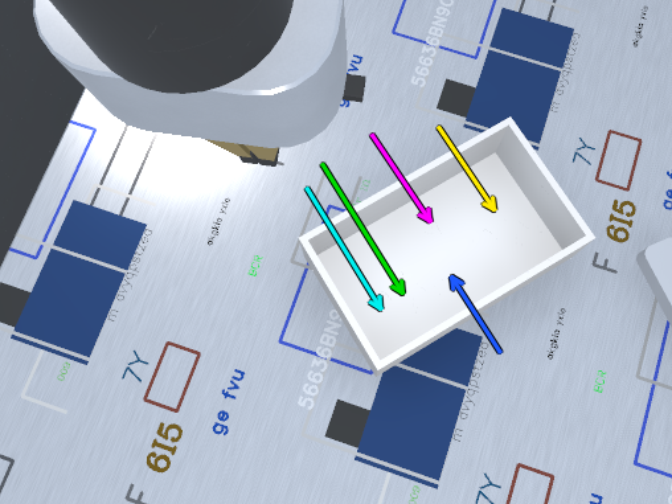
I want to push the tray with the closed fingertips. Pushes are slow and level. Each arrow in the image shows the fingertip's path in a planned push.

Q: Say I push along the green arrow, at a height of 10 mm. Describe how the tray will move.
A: It slides, and turns counterclockwise by about 40° (seen from above).
